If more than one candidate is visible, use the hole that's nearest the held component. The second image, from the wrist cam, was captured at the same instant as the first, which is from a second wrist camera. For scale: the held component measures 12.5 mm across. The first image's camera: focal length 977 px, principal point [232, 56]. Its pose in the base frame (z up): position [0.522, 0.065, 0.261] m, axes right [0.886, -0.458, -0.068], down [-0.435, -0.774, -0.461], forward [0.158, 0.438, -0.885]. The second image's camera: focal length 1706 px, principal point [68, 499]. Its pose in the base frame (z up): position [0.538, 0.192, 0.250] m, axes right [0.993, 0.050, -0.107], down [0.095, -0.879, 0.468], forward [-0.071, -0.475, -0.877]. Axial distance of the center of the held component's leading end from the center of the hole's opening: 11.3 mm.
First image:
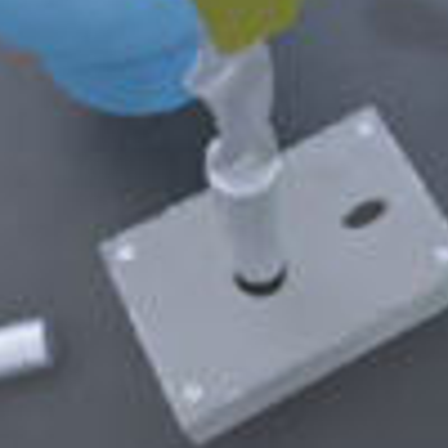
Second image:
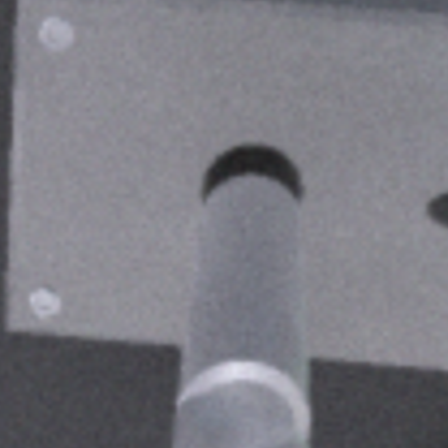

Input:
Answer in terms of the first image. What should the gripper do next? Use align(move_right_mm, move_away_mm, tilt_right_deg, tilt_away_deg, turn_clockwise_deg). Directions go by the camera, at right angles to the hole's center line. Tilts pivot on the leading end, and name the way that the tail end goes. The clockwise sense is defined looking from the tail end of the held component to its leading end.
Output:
align(0.0, 0.0, 0, 0, 0)
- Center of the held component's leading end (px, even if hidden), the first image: [257, 256]
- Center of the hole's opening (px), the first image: [260, 269]
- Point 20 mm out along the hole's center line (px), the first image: [256, 244]
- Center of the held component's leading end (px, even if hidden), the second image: [250, 221]
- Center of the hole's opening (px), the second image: [251, 193]
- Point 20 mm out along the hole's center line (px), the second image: [249, 245]
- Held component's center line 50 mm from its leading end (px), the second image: [243, 387]
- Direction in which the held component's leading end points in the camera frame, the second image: [0.11, -0.47, 0.88]
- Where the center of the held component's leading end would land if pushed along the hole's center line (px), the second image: [251, 193]
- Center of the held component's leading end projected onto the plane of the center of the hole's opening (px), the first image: [259, 269]
